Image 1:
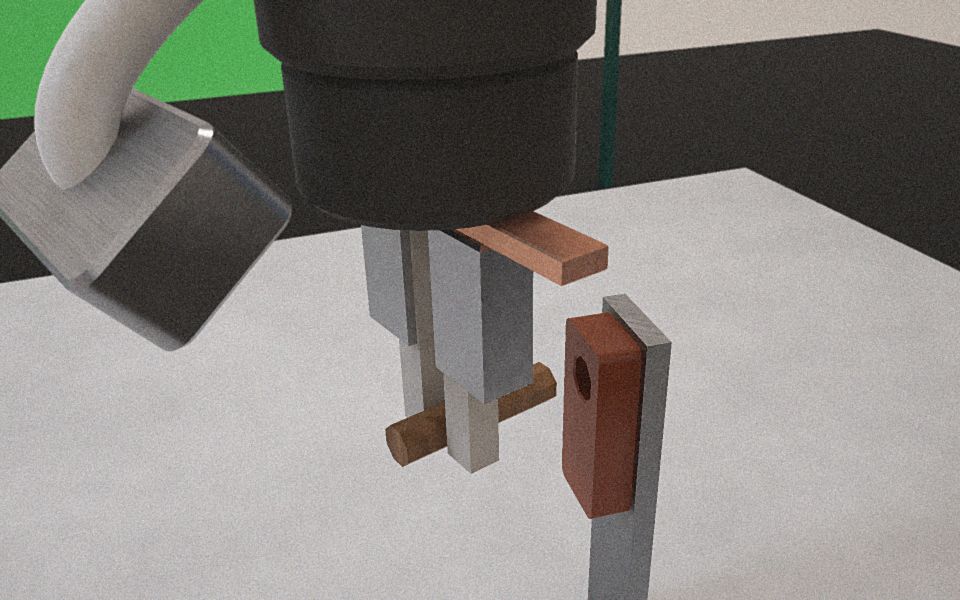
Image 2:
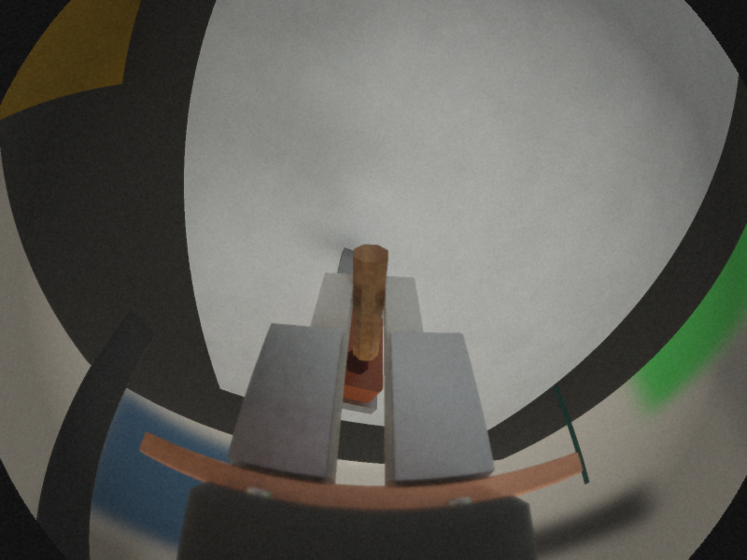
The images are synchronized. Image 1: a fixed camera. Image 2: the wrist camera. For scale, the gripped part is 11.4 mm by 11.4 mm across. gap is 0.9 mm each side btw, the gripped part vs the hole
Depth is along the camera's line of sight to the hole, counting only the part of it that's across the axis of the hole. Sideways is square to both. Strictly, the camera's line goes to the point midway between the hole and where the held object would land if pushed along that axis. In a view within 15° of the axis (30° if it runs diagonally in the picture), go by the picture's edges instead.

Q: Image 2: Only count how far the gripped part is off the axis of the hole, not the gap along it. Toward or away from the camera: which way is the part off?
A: Toward the camera

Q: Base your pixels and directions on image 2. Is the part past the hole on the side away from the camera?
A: No

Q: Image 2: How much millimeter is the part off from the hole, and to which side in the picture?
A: 1 mm to the right

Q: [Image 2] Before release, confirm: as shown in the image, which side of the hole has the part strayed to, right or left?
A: Right

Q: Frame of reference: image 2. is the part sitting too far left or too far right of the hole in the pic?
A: too far right

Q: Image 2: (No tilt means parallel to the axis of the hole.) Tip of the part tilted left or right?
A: Right

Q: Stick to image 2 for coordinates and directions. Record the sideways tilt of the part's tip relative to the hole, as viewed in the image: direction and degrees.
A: Right, 19°
